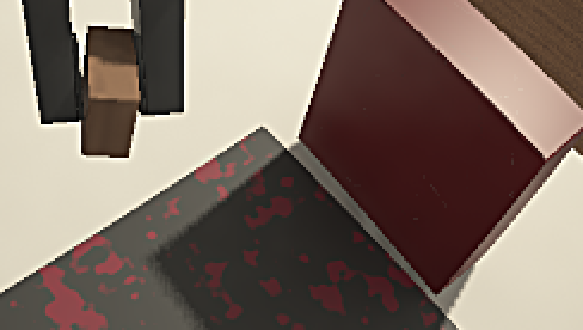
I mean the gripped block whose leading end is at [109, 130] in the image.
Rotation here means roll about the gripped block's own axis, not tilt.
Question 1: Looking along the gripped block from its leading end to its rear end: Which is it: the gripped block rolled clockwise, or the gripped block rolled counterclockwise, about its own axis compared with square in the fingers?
clockwise
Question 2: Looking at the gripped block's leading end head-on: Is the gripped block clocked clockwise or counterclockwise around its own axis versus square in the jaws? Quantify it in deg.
clockwise, 7 deg
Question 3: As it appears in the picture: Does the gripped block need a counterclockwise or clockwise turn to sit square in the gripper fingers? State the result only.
counterclockwise
